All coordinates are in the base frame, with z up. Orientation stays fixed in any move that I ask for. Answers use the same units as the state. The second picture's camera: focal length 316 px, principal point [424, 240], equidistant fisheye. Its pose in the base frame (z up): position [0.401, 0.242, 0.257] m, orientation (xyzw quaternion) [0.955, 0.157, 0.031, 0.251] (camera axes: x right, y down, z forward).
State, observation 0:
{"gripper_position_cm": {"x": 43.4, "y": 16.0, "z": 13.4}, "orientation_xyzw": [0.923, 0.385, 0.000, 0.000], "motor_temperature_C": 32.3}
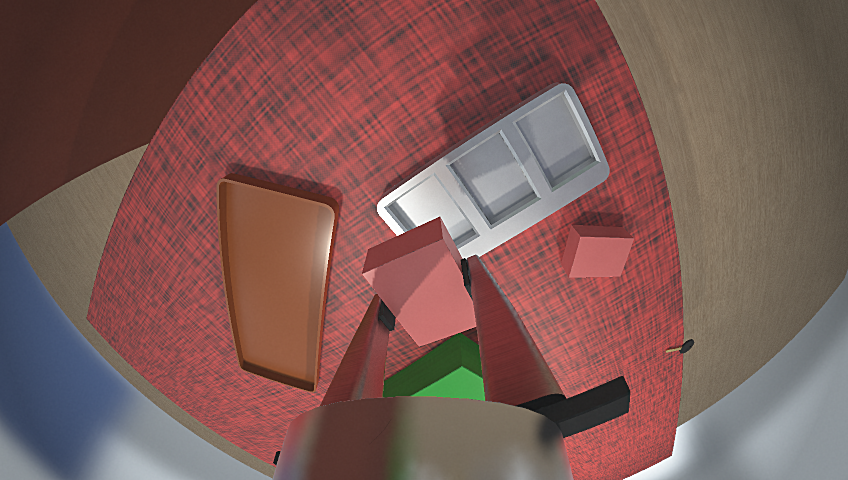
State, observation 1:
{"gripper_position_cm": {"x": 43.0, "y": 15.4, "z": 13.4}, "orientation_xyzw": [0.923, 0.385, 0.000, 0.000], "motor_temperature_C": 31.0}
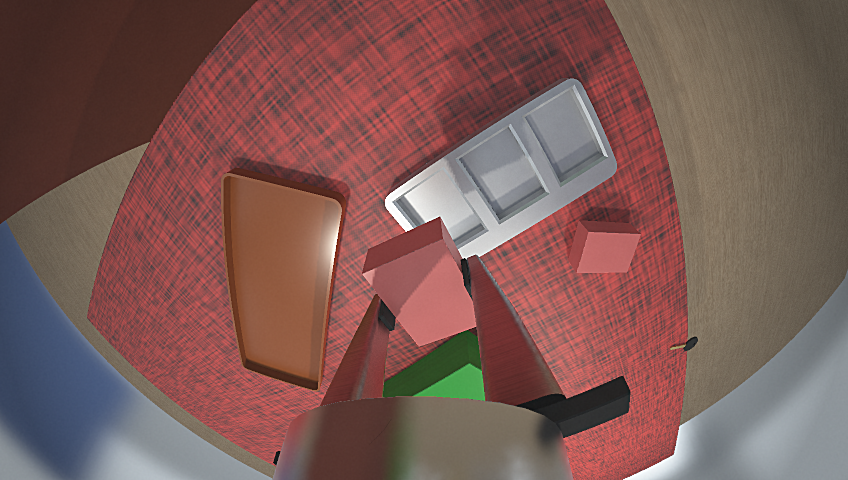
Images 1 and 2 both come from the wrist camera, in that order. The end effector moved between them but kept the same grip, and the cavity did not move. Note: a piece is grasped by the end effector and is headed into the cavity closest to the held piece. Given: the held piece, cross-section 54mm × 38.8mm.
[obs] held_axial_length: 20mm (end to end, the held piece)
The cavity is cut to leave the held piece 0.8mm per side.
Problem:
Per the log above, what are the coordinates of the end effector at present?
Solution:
{"x": 43.0, "y": 15.4, "z": 13.4}

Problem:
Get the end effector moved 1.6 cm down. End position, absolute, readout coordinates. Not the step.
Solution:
{"x": 43.0, "y": 15.4, "z": 11.8}

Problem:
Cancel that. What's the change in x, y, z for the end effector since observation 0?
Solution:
{"x": -0.4, "y": -0.6, "z": 0.0}
